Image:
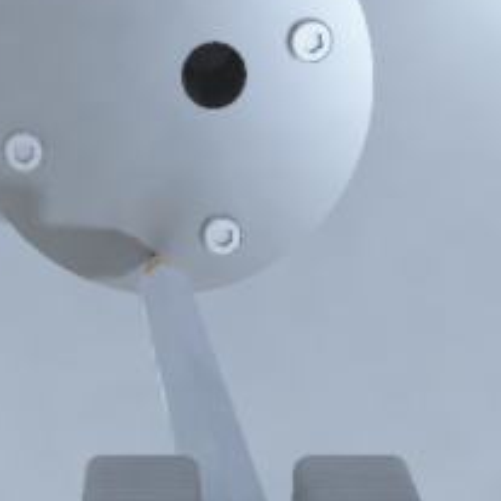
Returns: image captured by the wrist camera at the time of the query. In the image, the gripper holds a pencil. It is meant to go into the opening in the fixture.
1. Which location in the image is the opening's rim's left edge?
(181, 75)

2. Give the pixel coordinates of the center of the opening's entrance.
(214, 75)

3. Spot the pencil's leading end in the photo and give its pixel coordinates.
(154, 255)

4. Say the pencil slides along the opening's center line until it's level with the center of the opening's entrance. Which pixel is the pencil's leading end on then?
(154, 255)

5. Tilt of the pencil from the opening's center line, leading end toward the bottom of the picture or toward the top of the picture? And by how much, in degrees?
down, 1°

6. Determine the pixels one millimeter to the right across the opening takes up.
7.1

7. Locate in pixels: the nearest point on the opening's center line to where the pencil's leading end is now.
(214, 76)

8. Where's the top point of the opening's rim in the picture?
(214, 41)

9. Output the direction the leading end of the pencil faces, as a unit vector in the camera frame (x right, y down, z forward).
[-0.08, -0.43, 0.90]

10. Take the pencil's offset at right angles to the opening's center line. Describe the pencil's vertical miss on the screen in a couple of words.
Too far down

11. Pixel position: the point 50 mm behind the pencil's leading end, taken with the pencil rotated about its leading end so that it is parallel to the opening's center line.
(153, 379)

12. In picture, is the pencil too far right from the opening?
No

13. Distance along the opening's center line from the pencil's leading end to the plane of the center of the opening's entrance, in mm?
Hard to tell when looking along the axis: roughly 0 to 17 mm. A look from the side would help.
